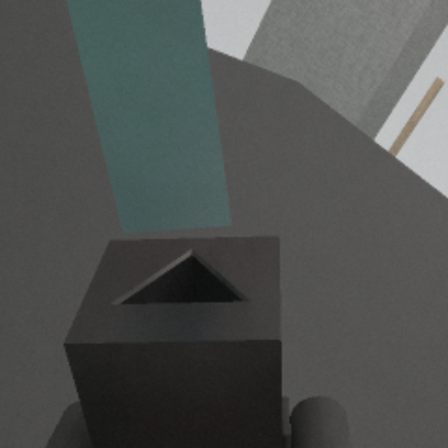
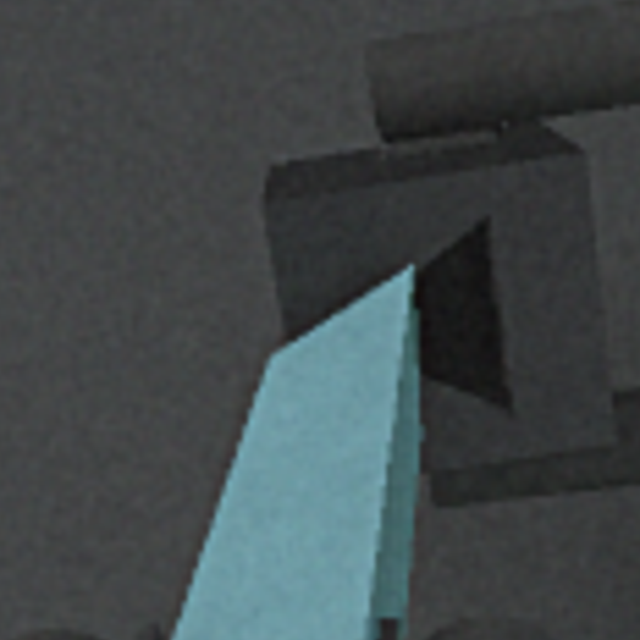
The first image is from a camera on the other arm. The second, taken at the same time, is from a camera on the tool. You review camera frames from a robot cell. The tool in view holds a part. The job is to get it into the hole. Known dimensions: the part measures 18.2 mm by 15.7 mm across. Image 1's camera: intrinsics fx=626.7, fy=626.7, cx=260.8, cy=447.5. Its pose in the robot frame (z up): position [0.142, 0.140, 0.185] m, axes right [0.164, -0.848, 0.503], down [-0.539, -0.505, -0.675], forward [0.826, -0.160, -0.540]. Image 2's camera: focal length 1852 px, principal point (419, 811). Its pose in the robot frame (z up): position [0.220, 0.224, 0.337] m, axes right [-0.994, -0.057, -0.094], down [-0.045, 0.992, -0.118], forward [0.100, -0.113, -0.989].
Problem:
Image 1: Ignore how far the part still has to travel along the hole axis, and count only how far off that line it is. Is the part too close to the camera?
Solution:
No.

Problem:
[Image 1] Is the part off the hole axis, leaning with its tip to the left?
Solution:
no

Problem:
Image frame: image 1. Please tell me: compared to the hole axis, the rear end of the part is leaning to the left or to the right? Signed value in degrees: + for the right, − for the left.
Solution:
-3.7

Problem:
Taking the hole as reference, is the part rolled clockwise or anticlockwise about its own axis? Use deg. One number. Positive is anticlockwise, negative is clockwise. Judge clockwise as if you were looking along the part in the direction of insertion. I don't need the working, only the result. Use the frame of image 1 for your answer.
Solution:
-5.7

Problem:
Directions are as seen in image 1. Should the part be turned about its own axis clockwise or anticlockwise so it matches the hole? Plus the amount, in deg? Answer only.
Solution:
anticlockwise, 5.7°

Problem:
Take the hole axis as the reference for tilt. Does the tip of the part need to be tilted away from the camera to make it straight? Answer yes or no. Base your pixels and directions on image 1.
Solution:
yes

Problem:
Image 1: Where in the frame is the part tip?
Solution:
(183, 219)

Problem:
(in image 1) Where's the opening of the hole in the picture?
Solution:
(184, 283)

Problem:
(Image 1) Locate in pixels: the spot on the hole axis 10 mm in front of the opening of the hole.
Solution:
(176, 223)

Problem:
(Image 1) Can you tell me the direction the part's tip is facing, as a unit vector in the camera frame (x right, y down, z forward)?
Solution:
[0.11, 0.80, 0.60]

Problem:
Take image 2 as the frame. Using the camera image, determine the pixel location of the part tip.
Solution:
(368, 353)

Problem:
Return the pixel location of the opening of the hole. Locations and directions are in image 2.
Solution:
(444, 327)

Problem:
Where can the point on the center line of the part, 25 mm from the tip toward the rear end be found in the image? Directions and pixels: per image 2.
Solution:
(354, 427)

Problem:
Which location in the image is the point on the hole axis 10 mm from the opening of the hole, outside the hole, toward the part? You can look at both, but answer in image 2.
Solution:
(450, 343)

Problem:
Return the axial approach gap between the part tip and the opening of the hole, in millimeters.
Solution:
7.2 mm

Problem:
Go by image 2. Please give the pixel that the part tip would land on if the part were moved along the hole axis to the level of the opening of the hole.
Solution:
(366, 341)

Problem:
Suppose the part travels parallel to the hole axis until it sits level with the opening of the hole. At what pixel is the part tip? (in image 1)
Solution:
(188, 259)

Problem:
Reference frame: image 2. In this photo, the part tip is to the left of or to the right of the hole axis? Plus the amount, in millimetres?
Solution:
left, 8.6 mm

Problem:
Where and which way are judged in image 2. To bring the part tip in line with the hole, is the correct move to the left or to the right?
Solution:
right
